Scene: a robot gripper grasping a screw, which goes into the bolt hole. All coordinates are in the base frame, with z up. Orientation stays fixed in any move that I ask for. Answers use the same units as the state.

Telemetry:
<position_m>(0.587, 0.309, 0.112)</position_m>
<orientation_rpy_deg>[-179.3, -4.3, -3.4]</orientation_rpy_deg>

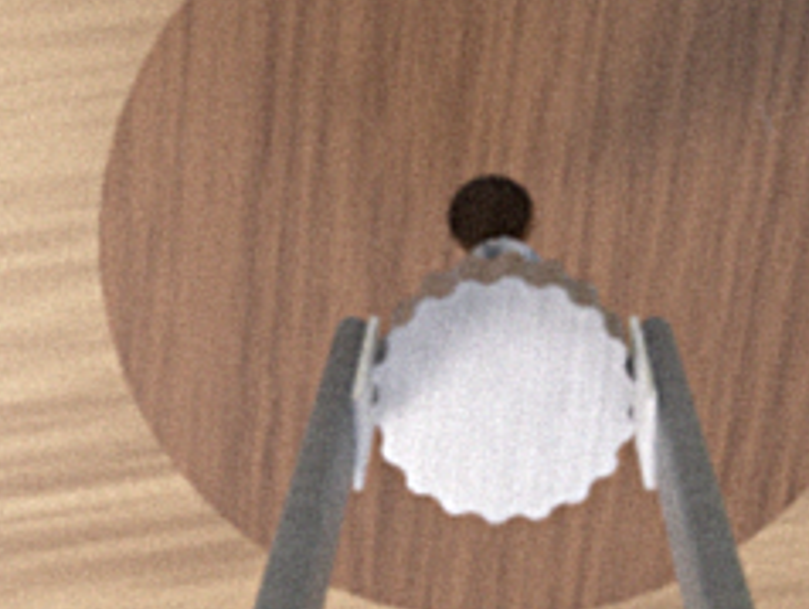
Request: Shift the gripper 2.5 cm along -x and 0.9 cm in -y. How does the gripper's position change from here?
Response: (-0.025, -0.009, 0.000)
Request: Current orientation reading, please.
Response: [-179.3, -4.3, -3.4]
